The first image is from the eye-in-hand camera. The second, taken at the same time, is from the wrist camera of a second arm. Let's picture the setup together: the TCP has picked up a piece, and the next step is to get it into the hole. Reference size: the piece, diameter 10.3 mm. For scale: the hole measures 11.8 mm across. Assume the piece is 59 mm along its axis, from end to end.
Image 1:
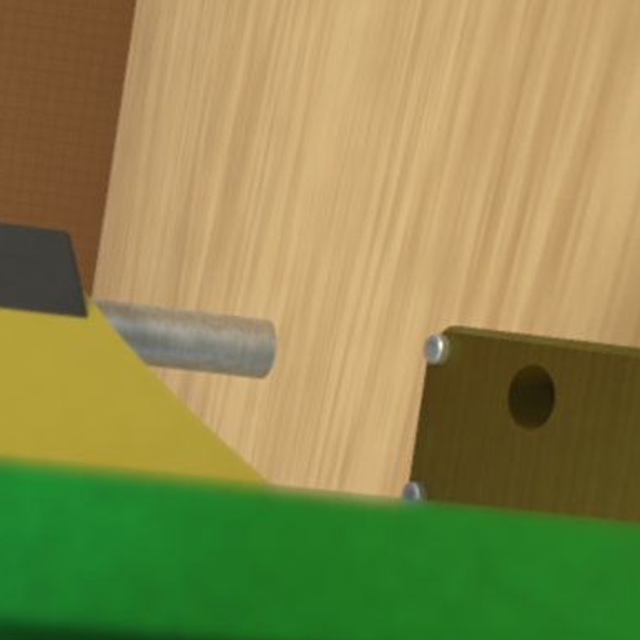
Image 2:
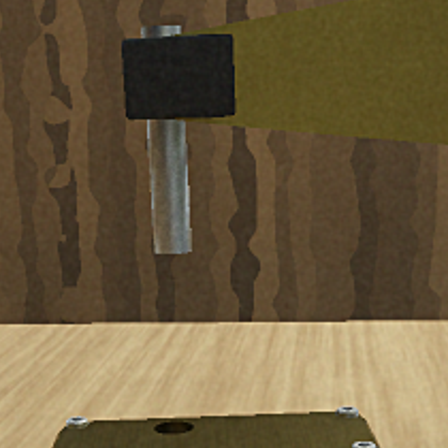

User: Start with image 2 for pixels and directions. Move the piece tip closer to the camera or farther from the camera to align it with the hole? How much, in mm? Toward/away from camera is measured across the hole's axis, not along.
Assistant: 3 mm closer
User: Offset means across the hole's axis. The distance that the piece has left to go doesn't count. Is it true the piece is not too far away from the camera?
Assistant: No
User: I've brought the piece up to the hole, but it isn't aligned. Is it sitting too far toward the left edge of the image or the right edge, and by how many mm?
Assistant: The right edge, 2 mm
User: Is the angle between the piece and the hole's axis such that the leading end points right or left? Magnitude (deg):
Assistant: 0°
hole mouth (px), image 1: x=530, y=397
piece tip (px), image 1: x=264, y=349
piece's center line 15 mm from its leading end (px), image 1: x=178, y=339
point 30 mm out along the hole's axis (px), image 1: x=370, y=379
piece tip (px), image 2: x=173, y=251
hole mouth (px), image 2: x=173, y=427
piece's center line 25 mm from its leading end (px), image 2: x=167, y=159
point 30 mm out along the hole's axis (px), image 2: x=168, y=326
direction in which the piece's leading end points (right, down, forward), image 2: [0.04, 0.96, 0.29]
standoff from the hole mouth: 51 mm
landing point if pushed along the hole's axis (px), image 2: x=181, y=424
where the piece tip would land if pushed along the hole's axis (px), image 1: x=542, y=381
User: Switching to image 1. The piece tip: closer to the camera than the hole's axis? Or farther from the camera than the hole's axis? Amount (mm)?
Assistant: 2 mm closer
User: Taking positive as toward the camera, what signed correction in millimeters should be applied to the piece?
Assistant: -2 mm
